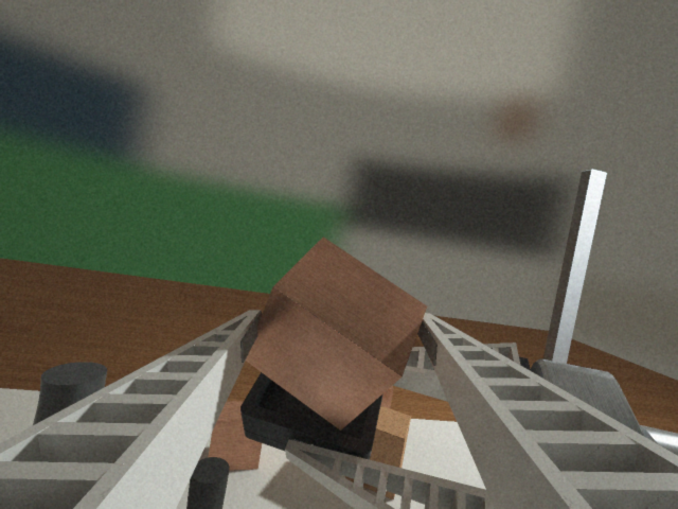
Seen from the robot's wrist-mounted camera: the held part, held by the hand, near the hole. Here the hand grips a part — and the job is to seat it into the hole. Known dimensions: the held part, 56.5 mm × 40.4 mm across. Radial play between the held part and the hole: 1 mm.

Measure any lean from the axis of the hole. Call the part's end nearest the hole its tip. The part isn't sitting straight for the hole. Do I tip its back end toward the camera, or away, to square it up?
Away
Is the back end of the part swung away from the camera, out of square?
No
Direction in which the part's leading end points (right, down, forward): [-0.37, 0.67, 0.65]
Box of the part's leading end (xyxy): [244, 308, 370, 430]
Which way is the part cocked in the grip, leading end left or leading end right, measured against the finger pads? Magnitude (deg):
Left, 21.1°
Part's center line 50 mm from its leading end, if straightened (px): [313, 287]
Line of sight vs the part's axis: 31.9°
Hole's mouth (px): [319, 386]
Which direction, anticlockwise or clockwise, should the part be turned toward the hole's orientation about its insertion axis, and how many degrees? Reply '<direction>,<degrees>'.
anticlockwise,8.2
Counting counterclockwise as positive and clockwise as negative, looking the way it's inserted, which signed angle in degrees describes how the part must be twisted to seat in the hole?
8.2°
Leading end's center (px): [312, 362]
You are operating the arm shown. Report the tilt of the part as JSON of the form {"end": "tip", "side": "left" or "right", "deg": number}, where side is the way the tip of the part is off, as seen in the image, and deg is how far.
{"end": "tip", "side": "left", "deg": 18.0}
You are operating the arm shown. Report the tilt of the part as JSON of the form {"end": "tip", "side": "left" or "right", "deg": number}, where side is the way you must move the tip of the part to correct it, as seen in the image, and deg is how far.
{"end": "tip", "side": "right", "deg": 18.0}
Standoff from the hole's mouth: 21 mm
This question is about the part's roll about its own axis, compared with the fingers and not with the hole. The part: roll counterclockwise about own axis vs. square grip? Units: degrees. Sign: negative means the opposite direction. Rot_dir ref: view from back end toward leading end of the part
-26.4
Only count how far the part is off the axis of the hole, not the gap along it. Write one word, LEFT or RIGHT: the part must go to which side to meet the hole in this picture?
RIGHT
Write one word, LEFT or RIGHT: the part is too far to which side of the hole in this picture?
LEFT
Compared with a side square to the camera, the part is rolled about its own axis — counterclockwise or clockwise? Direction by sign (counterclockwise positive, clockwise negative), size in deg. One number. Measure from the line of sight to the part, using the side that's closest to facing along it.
1.4
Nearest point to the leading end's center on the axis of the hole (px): [320, 361]
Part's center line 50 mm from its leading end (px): [349, 309]
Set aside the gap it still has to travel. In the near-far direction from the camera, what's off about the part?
It's too near the camera.
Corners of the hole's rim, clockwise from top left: [286, 346], [377, 371], [361, 439], [253, 404]
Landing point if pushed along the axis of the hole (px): [311, 388]
